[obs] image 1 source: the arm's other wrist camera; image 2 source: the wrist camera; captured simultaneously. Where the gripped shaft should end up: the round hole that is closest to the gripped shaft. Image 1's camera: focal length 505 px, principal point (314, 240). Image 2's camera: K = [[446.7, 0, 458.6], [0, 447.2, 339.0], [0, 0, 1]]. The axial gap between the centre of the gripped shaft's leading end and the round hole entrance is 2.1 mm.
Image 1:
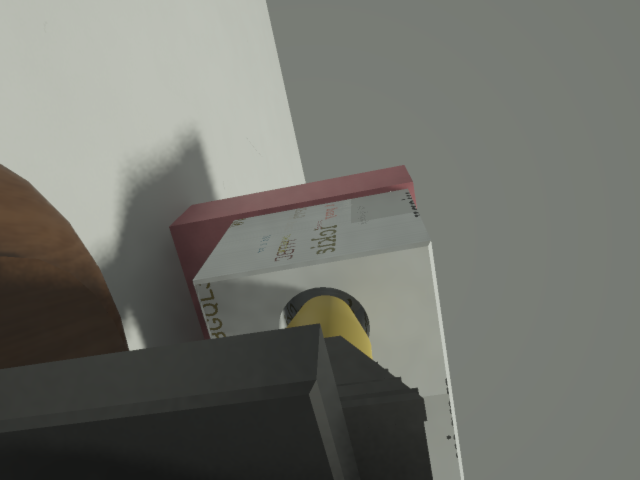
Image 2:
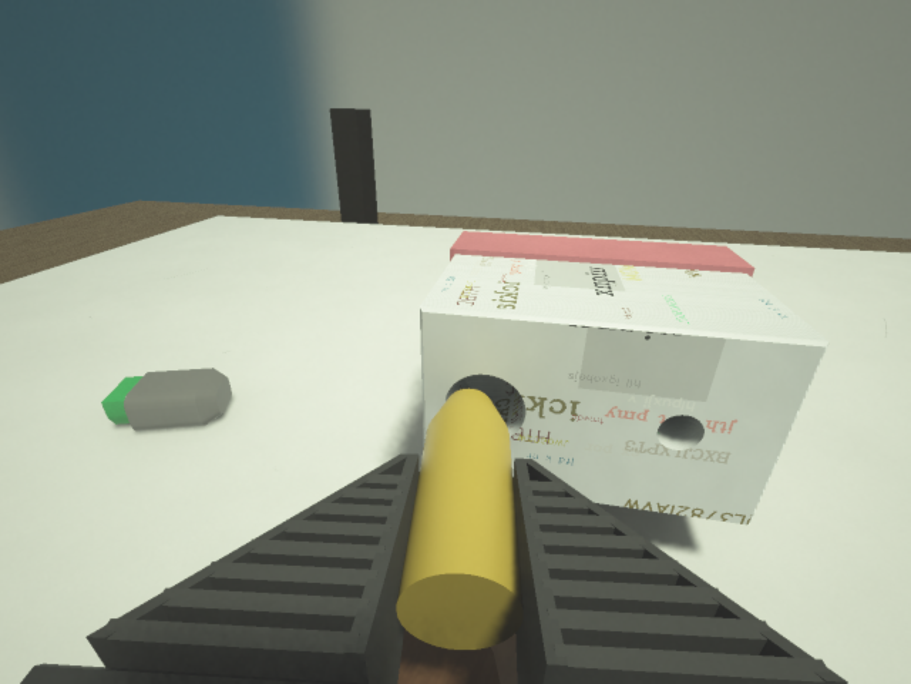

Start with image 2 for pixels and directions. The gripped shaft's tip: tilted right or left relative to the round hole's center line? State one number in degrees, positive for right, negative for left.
-8
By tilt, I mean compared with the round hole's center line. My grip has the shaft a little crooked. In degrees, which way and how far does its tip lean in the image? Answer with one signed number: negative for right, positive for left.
8°
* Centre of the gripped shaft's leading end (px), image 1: (326, 317)
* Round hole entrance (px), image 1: (324, 328)
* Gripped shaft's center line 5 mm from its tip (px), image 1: (325, 331)
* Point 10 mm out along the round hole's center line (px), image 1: (322, 351)
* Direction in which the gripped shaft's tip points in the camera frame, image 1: [0.05, -0.47, 0.88]
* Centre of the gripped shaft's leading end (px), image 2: (469, 408)
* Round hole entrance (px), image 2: (484, 409)
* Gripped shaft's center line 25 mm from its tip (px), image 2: (465, 480)
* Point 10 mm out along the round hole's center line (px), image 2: (479, 433)
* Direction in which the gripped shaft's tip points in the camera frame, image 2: [0.05, -0.47, 0.88]
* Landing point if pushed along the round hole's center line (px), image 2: (470, 403)
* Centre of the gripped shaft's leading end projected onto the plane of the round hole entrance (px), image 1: (326, 313)
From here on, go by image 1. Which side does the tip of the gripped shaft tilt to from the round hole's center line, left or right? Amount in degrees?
1 degree left
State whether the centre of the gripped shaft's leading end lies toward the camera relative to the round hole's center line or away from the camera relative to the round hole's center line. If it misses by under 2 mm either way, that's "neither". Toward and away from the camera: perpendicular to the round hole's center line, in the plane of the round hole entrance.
Toward
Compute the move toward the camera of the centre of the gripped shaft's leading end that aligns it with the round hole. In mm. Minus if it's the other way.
-4.0
